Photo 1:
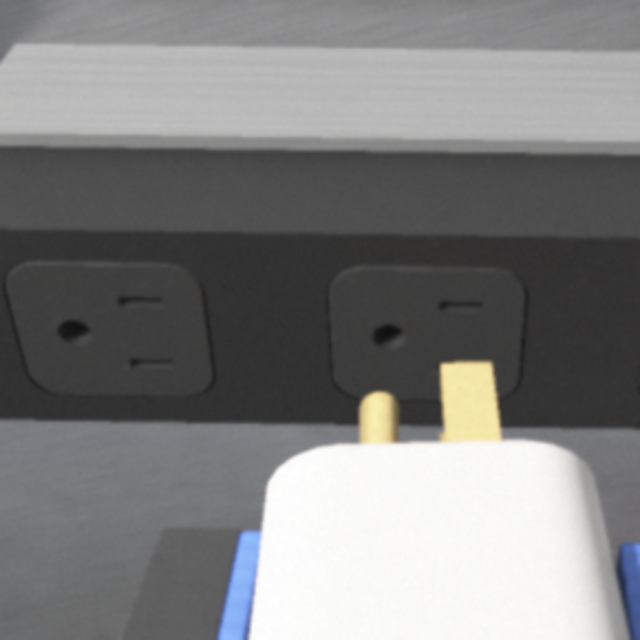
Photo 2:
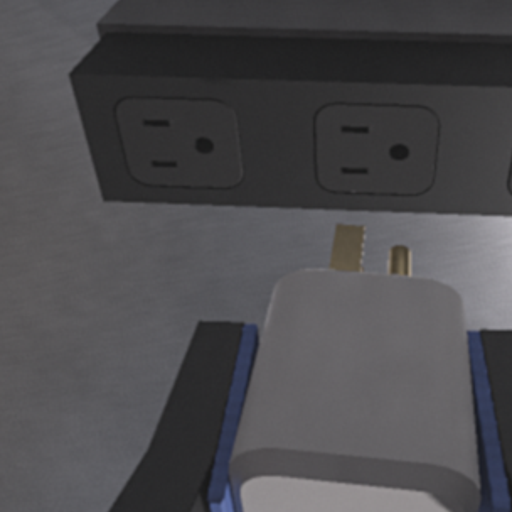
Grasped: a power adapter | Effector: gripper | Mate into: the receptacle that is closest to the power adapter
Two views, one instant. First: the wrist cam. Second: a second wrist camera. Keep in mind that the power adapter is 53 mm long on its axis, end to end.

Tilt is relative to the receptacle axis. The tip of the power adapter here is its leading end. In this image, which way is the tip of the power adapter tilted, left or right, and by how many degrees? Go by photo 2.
Right, 3 degrees
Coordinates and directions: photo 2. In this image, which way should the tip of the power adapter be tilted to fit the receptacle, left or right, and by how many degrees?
Left, 3 degrees
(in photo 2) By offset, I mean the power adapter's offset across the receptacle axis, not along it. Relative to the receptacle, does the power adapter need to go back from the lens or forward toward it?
Forward toward the lens, 9.7 mm.
